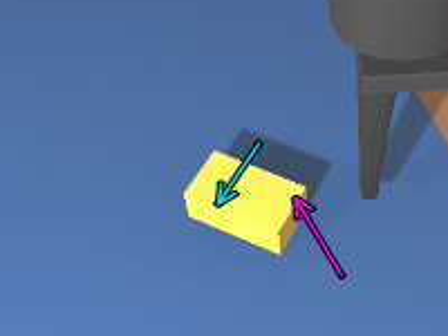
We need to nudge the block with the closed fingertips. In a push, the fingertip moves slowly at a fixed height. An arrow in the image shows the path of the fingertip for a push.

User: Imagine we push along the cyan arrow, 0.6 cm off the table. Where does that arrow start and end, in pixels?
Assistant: From [259, 143] to [218, 203]

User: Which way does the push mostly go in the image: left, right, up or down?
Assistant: down

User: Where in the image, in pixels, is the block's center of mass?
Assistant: [246, 201]

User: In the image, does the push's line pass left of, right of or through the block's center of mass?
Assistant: Left of it

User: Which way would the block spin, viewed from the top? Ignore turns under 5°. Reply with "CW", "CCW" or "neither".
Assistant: CCW
